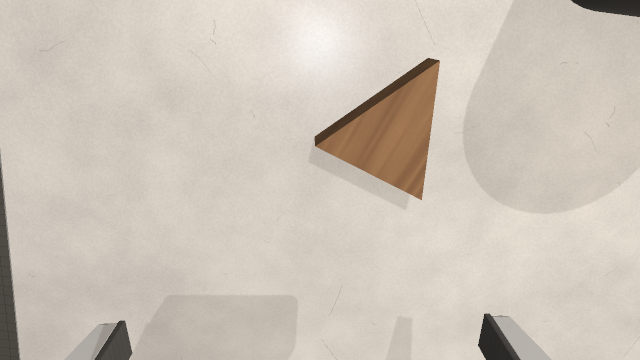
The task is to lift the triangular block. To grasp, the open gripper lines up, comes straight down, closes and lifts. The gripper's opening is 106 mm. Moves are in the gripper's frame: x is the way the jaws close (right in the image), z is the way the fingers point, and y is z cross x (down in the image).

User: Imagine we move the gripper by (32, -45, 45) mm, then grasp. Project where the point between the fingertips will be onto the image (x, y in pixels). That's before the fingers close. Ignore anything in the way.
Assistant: (393, 146)

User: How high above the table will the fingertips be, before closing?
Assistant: 17 mm

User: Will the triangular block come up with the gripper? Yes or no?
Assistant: No
